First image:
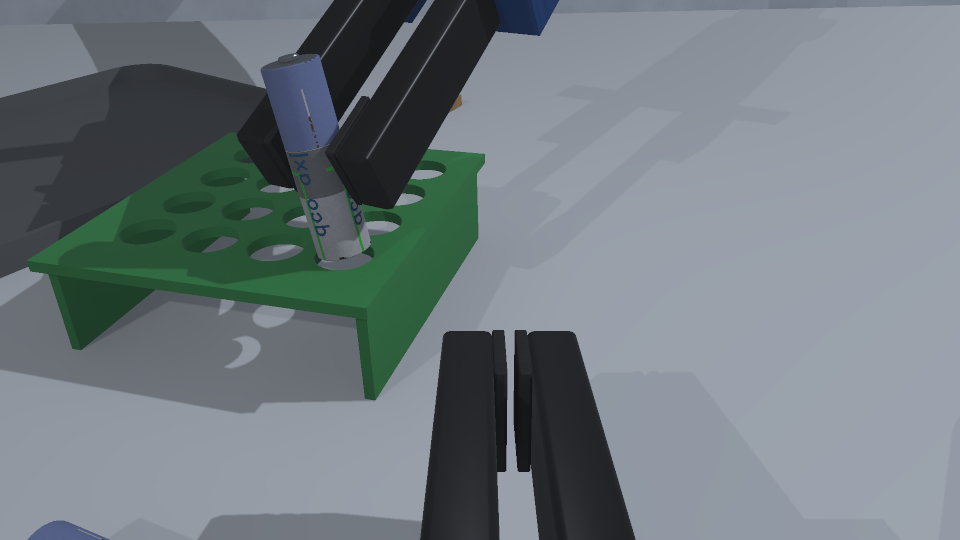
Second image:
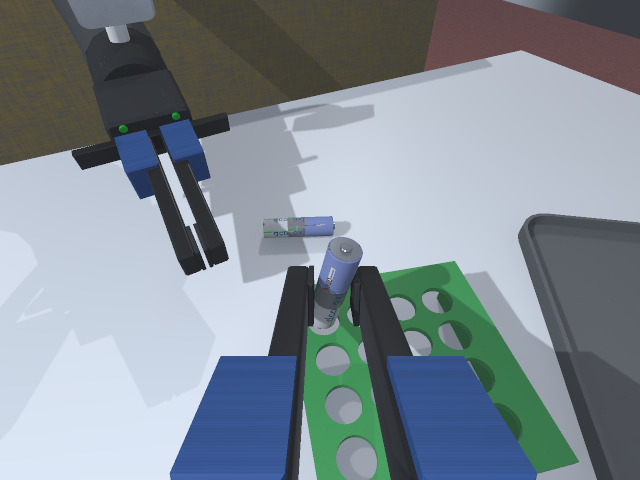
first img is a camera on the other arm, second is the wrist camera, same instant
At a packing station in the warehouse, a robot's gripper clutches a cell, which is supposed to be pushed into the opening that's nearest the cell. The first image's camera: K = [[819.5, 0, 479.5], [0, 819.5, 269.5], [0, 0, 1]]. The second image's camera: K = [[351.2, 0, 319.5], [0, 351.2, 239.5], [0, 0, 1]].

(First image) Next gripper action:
Tilt the cell's top 9° right and 6° towards the camera, pivoting on its tip. Shift the cell 1.4 mm away from the camera. Then slide it straight in.
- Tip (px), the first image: (344, 249)
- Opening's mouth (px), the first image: (344, 255)
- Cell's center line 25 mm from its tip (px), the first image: (318, 160)
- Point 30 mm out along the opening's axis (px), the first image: (331, 149)
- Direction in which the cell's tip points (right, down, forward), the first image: [0.20, 0.89, 0.41]
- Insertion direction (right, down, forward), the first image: [0.02, 0.87, 0.49]
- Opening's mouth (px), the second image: (323, 320)
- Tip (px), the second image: (321, 316)
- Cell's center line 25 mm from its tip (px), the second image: (332, 286)
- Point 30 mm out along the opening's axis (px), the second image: (324, 284)
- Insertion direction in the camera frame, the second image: [0.00, 0.69, 0.72]
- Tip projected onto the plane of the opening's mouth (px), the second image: (321, 319)
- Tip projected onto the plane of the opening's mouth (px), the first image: (345, 257)
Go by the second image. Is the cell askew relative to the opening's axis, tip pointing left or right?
Left
